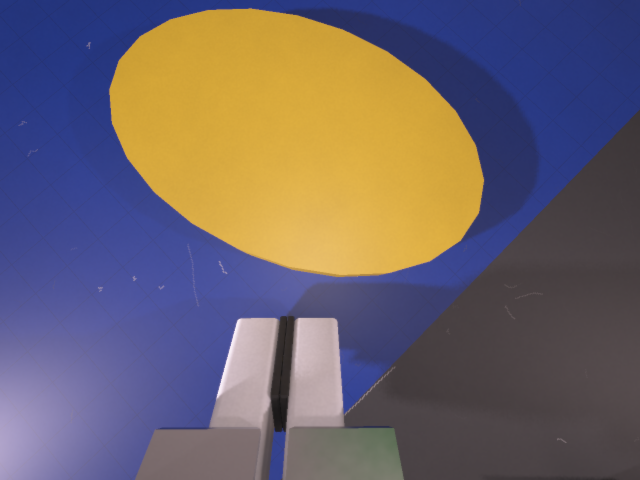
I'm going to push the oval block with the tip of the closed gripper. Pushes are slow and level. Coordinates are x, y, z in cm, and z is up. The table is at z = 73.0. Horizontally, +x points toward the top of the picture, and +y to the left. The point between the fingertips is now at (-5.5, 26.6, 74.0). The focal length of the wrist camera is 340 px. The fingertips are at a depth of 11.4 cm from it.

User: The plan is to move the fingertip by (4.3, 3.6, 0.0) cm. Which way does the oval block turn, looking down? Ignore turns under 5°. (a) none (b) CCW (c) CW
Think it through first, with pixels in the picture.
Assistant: The push goes from (288, 333) to (187, 209).
In the picture, it goes mostly up.
The center of mass is at (295, 146).
The push's line passes left of the center of mass.
Pushing up, left of the center of mass, turns it clockwise.
Answer: c

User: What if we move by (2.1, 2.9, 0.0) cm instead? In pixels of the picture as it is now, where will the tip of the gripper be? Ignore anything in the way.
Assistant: (204, 270)

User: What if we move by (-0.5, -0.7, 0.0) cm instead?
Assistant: (309, 348)

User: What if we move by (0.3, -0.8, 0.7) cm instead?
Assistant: (310, 325)

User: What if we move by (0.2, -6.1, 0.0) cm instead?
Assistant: (470, 328)
